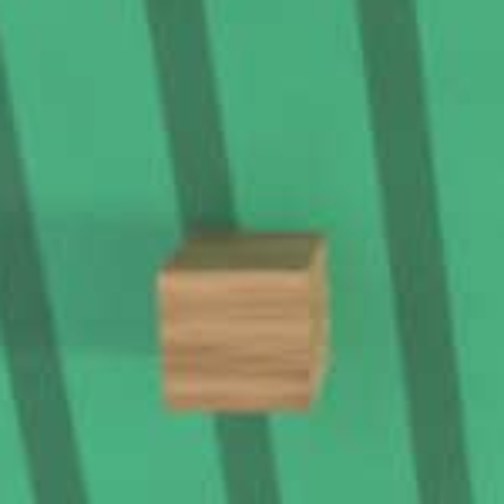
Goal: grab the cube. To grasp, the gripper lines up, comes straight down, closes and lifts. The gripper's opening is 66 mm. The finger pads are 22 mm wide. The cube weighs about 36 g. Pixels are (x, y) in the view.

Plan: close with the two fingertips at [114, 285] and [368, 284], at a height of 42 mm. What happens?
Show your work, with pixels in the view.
Way in: clear.
Between the pads: nothing. They close 3 mm short of it.
Answer: The fingers miss it, and close on air.
